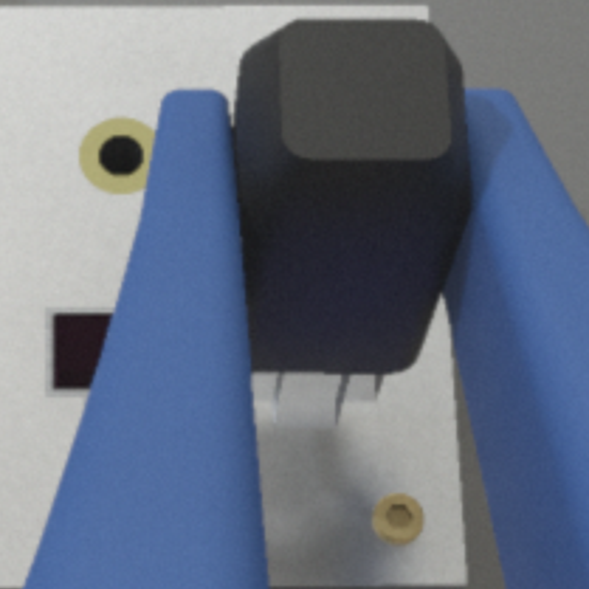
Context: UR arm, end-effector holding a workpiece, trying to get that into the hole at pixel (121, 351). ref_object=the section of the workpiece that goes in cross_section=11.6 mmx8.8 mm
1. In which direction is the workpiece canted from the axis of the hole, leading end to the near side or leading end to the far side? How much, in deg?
near side, 2 deg

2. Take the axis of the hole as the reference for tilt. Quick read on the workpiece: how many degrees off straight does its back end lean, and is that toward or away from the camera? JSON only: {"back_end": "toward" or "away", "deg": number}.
{"back_end": "away", "deg": 2}

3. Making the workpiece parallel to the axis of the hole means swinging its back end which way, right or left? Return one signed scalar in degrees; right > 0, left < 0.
-1

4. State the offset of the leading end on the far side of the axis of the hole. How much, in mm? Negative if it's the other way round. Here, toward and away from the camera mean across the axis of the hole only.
-4.2

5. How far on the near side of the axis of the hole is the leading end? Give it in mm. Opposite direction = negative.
4.2

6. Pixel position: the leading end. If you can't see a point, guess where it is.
(301, 364)

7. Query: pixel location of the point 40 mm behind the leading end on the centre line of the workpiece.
(354, 129)

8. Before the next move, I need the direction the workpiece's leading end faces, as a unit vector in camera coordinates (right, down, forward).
[-0.02, 0.44, 0.90]

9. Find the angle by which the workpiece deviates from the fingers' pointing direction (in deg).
56 deg

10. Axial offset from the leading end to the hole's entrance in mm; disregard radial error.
12.3 mm

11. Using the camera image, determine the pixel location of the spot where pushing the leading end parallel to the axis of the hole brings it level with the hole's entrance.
(292, 412)

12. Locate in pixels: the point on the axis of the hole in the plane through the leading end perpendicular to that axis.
(120, 300)

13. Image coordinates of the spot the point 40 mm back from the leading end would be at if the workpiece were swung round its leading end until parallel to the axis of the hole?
(345, 152)
